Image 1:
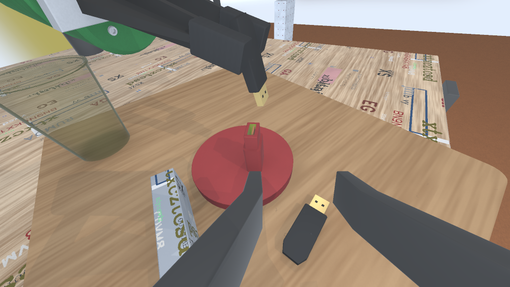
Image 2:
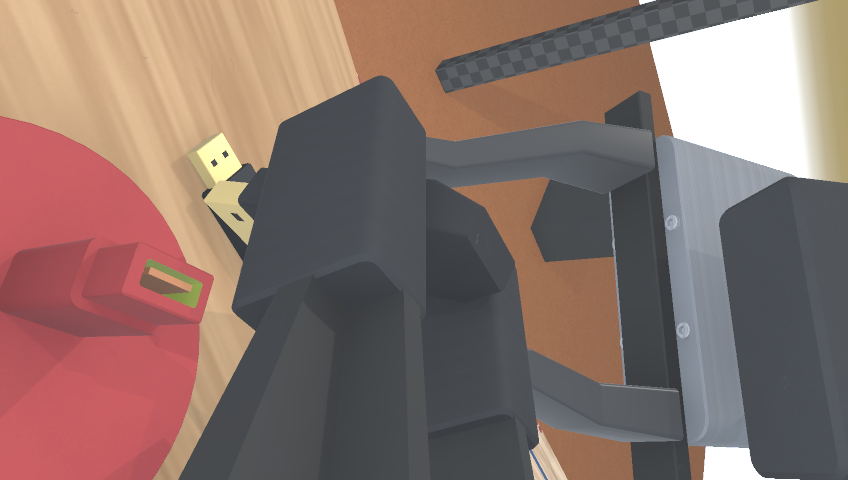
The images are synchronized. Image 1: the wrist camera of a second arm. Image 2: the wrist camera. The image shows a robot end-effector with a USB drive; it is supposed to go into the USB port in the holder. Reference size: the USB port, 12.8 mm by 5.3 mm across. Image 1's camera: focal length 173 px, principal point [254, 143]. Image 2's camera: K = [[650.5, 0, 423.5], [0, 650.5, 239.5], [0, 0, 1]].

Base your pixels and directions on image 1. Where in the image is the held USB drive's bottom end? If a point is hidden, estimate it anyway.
[263, 101]
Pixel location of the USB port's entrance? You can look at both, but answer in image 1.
[251, 129]
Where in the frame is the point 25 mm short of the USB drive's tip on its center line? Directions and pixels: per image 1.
[252, 66]
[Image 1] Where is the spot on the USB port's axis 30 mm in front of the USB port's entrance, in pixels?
[248, 93]
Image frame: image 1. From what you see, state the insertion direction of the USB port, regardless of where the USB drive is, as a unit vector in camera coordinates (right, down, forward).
[0.07, 0.70, 0.71]
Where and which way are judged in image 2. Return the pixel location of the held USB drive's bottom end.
[233, 213]
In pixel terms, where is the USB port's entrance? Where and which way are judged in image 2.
[172, 284]
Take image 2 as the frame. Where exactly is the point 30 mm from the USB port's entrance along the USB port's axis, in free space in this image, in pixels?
[290, 273]
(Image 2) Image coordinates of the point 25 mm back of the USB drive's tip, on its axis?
[340, 228]
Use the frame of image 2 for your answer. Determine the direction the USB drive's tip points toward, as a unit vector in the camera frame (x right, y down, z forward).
[-0.79, -0.11, 0.60]
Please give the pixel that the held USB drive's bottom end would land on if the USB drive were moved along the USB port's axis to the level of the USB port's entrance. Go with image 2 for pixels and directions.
[158, 226]
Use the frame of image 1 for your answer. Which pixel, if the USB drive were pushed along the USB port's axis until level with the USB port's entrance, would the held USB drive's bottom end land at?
[264, 124]
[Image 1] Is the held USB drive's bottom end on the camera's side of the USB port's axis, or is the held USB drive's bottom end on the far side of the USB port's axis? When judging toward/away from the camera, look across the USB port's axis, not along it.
Far side
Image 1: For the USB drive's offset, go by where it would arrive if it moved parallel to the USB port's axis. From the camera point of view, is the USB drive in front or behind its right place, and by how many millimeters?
Behind, 4.9 mm
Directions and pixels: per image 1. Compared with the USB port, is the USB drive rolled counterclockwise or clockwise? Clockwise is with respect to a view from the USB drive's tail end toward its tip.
Clockwise
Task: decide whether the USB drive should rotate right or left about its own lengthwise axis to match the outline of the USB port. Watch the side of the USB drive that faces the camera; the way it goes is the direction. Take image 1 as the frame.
Right
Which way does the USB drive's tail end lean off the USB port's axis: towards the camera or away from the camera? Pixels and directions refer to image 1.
Away
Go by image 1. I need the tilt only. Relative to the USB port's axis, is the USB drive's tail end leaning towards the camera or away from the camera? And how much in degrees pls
2 degrees away
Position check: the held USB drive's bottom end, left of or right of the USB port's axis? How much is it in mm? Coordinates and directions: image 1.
9.8 mm right
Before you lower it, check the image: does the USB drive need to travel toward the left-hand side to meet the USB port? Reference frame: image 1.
Yes
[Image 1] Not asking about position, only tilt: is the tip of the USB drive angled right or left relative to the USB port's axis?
Right
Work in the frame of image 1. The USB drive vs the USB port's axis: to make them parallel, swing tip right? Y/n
No
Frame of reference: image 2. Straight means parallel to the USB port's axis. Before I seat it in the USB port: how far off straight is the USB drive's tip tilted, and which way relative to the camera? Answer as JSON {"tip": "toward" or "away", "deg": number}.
{"tip": "away", "deg": 6}
